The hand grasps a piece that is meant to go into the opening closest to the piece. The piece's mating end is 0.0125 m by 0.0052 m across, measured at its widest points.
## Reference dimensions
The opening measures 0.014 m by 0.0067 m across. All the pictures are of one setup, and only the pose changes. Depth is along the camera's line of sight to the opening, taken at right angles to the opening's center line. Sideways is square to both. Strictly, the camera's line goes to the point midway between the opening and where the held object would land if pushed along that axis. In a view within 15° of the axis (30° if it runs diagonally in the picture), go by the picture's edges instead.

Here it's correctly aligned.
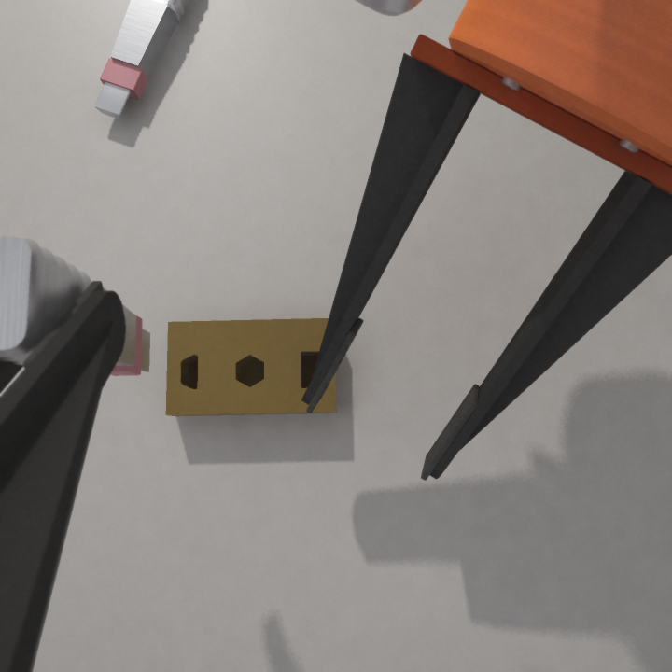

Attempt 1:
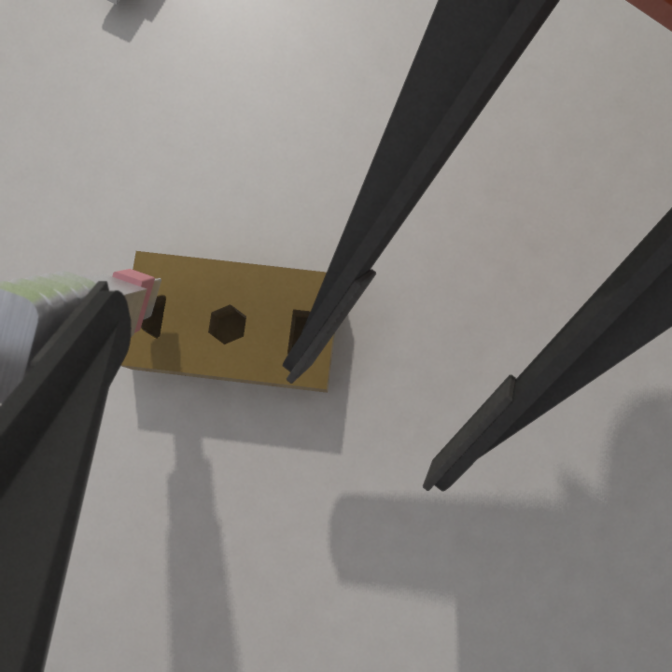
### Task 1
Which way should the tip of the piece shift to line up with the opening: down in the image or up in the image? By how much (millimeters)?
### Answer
Down, 4.5 mm
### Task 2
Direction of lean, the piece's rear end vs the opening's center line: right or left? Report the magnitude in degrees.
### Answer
Left, 2°
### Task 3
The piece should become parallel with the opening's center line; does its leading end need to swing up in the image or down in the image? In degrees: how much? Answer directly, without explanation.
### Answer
Down, 20°
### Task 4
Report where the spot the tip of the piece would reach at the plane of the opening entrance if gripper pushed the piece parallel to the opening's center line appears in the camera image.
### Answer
[157, 301]

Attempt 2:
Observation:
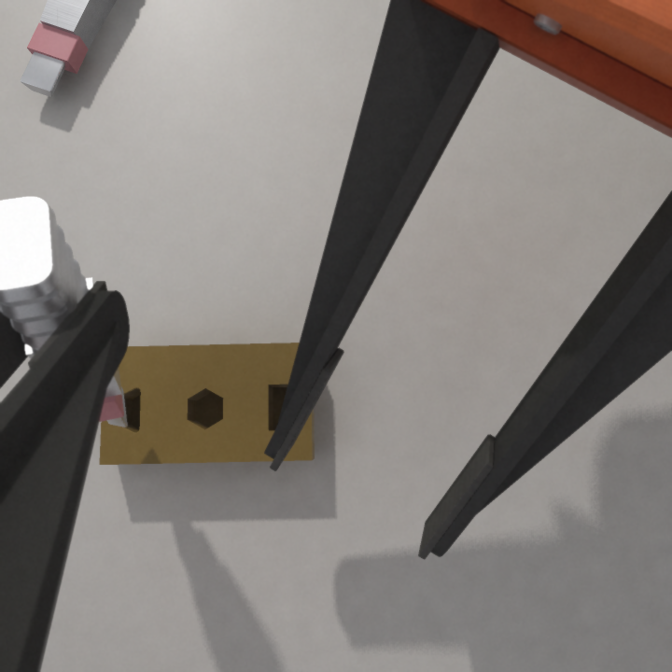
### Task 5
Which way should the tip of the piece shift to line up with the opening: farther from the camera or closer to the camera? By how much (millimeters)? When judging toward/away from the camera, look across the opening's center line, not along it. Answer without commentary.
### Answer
Farther, 1.7 mm
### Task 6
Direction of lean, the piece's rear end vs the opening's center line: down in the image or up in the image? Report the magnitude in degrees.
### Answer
Up, 21°
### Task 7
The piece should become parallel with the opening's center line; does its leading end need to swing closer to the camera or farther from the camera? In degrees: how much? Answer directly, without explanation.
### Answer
Closer, 3°
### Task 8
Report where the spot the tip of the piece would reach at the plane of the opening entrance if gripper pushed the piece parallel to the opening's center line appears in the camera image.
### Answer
[134, 412]

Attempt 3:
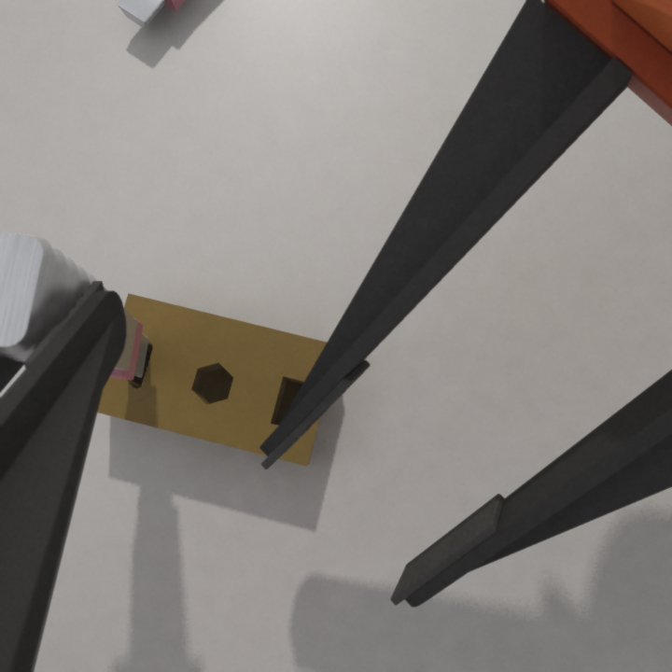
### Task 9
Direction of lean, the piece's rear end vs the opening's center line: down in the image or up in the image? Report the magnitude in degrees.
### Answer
Up, 2°
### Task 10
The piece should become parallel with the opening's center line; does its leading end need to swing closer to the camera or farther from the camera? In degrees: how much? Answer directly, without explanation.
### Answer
Closer, 1°
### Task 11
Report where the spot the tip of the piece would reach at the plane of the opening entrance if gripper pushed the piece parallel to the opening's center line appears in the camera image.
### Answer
[138, 357]

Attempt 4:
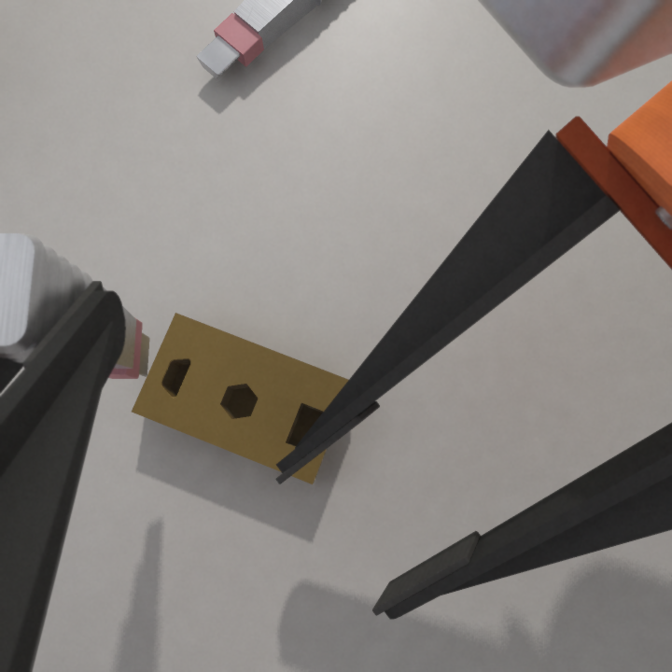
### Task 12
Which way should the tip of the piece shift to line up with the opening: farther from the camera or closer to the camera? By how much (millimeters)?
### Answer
Closer, 4.2 mm
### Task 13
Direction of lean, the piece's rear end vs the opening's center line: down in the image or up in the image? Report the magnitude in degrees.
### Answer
0°
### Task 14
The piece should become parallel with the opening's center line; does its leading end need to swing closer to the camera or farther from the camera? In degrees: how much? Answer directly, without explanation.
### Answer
0°
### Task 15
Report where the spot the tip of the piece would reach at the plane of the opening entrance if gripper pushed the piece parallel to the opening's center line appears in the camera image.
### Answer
[165, 368]
